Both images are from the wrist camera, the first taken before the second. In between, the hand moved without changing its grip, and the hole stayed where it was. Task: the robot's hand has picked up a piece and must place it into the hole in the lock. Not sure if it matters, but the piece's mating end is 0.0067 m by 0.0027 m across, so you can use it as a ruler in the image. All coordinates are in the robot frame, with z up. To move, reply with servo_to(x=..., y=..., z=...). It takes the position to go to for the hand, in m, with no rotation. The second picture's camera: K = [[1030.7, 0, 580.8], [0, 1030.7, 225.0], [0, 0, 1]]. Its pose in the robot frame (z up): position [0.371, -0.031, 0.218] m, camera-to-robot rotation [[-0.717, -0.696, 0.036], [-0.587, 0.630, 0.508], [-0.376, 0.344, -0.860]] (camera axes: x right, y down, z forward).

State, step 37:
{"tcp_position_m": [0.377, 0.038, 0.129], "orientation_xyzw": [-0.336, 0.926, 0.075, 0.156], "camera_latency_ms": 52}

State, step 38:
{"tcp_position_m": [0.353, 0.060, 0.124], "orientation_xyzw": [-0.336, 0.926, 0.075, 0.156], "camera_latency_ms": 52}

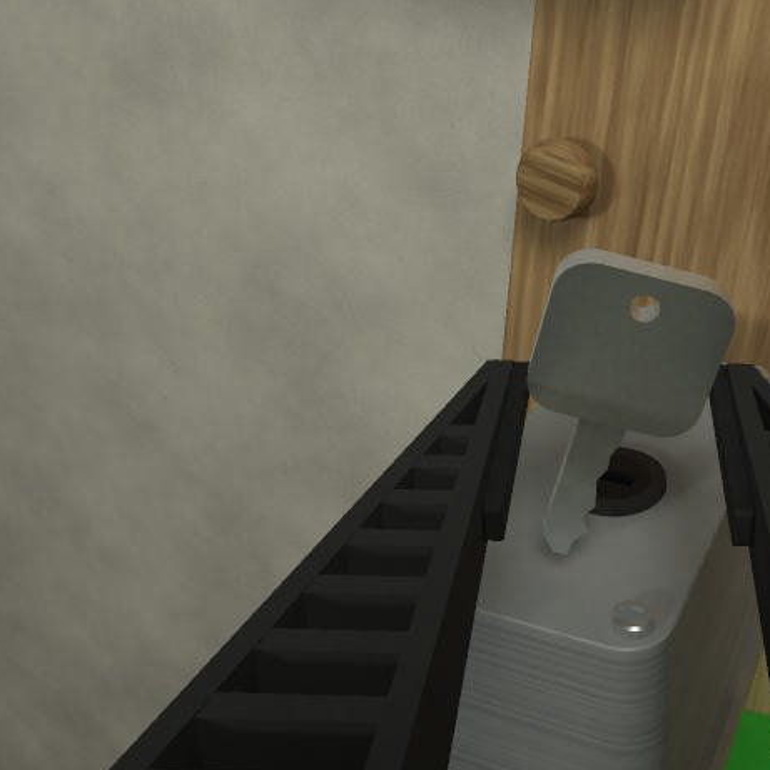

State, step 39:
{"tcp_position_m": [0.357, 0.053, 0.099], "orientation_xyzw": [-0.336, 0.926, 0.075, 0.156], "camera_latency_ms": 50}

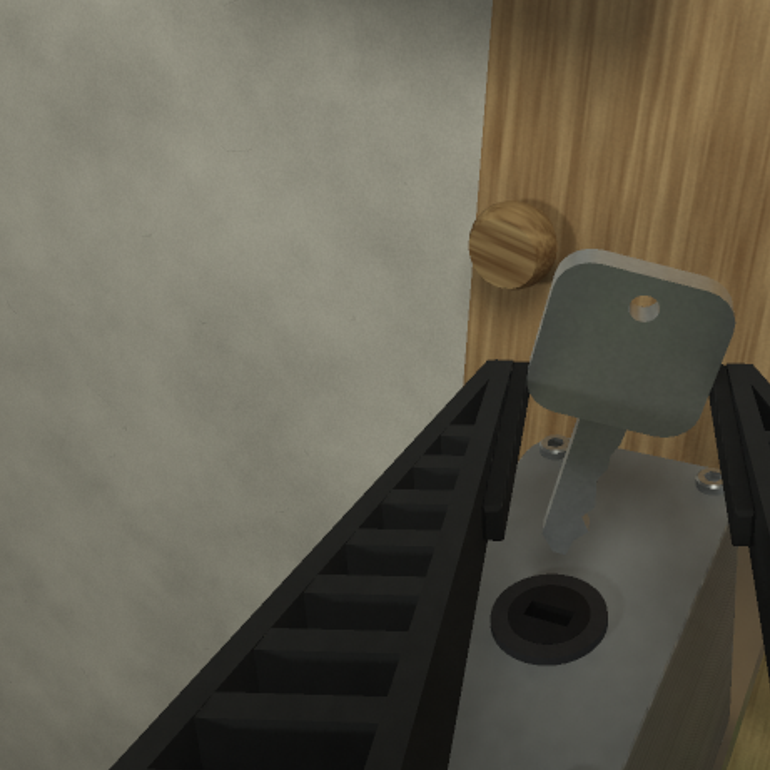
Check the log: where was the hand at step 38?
[0.353, 0.060, 0.124]
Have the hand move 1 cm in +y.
servo_to(x=0.357, y=0.063, z=0.099)
